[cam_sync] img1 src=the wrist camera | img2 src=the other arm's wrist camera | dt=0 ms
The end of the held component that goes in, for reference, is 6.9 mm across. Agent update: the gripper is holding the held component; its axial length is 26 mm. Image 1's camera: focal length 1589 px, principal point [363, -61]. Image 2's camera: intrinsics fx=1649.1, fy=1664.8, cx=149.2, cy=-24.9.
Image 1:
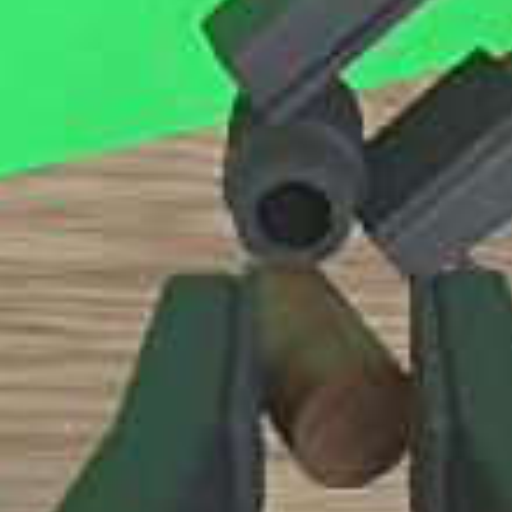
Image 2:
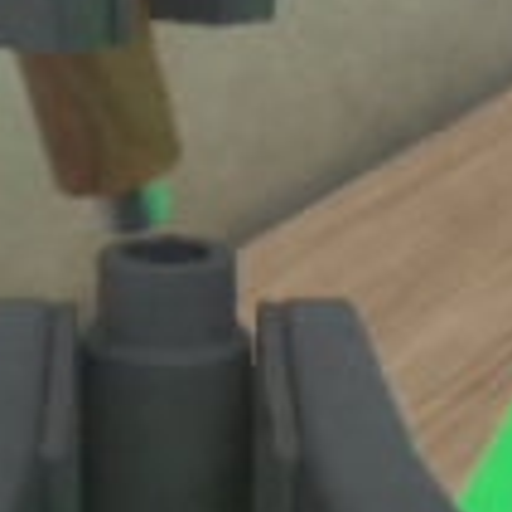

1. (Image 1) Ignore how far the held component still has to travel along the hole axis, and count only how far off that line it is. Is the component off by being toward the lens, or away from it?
Away from the lens, 7.0 mm.
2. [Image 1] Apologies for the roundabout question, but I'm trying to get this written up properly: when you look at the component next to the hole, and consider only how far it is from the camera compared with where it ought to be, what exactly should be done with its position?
Move it closer to the camera
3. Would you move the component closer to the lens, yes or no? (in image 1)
Yes
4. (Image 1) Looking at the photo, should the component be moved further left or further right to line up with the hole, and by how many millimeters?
Further right, 3.4 mm
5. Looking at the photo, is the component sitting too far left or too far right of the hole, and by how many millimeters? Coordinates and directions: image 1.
Too far left, 3.4 mm
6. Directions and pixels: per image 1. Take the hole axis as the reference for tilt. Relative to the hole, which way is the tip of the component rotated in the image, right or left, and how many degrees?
Left, 22 degrees
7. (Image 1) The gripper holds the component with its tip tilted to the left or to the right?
The tip is tilted to the left.
